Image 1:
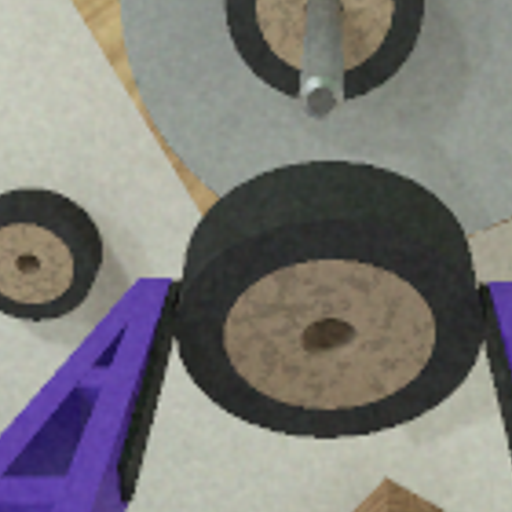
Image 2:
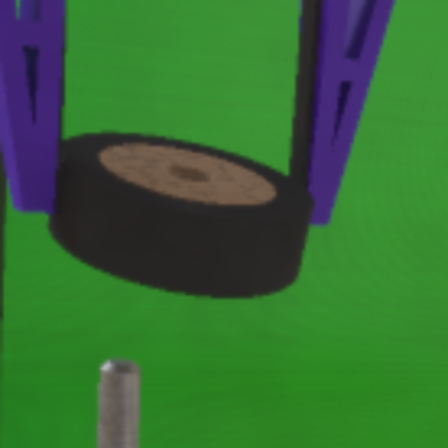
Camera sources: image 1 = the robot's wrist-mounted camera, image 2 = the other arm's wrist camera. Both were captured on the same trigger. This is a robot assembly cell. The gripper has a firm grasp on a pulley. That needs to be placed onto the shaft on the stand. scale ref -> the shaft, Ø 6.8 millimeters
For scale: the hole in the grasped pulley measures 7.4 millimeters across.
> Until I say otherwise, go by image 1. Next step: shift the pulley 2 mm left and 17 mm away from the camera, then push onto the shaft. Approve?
No. That move goes the wrong way. Tilt the pulley's back end 13° towards the camera, pivoting on its leading end. Shift the pulley 2 mm left and 17 mm towards the camera. Then push it straight on.
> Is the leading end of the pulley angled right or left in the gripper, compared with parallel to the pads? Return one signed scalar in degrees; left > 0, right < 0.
2
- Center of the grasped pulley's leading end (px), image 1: [328, 273]
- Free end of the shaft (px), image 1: [321, 100]
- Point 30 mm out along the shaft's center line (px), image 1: [318, 183]
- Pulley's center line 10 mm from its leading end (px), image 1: [329, 325]
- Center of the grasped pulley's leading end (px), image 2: [175, 251]
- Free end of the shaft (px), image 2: [121, 361]
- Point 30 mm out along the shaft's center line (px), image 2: [129, 182]
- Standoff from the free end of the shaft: 22 mm
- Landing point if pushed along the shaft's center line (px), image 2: [168, 385]
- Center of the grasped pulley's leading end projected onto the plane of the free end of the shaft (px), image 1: [328, 205]
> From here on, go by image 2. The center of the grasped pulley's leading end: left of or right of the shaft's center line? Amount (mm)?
8 mm right
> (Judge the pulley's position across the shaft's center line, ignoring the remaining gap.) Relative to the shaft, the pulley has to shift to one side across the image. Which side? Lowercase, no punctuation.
left
